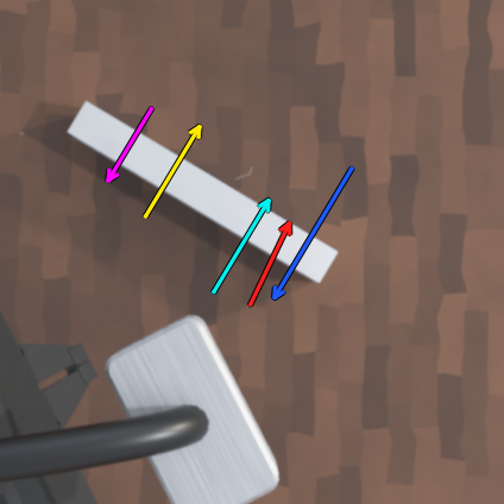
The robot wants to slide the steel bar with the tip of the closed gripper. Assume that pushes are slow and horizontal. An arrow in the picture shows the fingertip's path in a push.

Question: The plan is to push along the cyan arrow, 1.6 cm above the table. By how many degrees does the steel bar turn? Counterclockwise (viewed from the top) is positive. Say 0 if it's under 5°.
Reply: 22
